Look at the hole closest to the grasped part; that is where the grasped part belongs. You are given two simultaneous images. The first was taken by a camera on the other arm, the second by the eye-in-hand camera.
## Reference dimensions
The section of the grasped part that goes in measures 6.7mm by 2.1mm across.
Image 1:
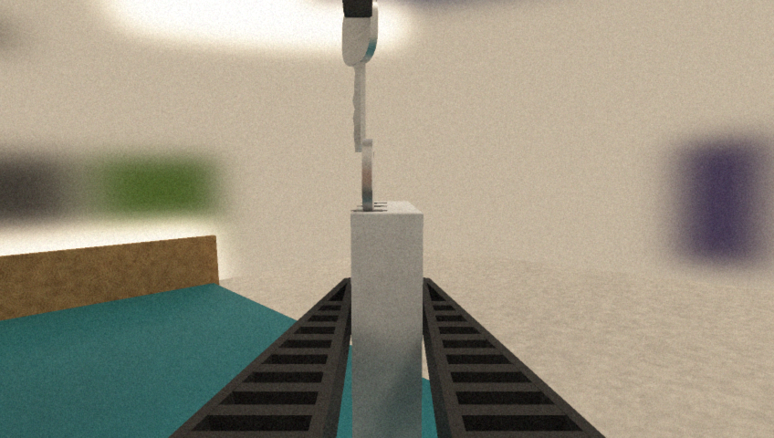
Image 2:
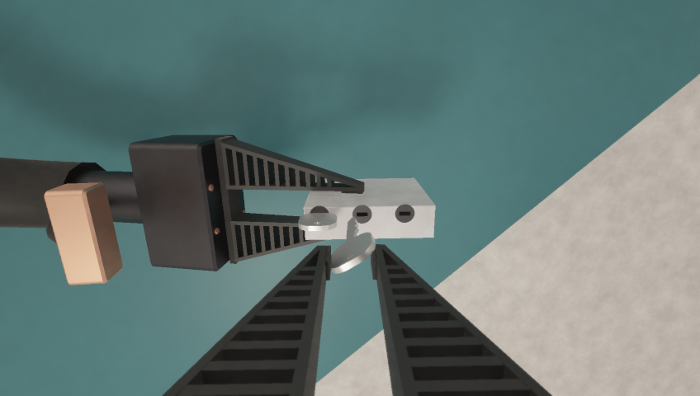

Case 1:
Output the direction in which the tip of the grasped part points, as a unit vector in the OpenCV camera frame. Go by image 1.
[-0.01, 0.99, 0.12]
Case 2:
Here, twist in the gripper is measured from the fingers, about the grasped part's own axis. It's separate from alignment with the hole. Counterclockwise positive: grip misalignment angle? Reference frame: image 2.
+31°
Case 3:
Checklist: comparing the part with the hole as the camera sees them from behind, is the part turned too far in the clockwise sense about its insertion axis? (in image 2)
No
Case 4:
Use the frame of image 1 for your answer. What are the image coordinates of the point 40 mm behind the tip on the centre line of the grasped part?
(358, 43)
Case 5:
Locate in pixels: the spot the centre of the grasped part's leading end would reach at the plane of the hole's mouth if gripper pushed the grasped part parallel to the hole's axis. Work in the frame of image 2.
(353, 207)
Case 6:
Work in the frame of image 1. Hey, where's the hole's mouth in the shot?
(372, 206)
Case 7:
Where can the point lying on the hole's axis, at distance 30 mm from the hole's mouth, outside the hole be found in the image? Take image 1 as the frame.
(371, 130)
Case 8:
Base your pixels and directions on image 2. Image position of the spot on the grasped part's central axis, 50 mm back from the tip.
(351, 257)
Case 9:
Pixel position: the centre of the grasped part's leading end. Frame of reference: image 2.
(353, 218)
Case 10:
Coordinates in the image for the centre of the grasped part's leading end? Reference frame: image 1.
(358, 152)
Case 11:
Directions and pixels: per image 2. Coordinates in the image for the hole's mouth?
(362, 214)
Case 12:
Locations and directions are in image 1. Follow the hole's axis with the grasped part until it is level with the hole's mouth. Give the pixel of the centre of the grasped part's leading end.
(359, 207)
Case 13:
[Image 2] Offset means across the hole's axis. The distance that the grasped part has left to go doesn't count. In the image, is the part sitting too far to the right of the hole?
No
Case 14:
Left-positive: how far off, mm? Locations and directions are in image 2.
5.5 mm
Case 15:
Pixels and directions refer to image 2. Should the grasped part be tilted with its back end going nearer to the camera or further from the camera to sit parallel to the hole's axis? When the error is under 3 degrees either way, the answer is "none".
none
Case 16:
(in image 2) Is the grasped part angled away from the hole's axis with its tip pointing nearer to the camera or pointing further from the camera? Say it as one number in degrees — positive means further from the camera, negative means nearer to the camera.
0
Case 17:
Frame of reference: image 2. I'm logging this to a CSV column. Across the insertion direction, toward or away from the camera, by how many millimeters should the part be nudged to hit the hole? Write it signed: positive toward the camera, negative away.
-5.2
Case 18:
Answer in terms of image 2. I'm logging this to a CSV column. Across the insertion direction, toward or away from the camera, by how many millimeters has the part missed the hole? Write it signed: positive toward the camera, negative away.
5.2
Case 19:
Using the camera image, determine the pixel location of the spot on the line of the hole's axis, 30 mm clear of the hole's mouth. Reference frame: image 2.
(364, 231)
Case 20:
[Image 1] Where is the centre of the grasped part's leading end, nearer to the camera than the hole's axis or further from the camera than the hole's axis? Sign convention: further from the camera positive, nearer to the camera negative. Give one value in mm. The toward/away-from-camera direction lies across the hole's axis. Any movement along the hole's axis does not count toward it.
-5.5
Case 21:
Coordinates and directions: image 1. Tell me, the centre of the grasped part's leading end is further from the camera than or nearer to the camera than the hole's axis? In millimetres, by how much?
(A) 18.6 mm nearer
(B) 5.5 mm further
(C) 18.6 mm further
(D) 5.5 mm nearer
D
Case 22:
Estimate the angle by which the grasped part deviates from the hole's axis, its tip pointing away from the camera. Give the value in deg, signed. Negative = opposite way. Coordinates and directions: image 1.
2
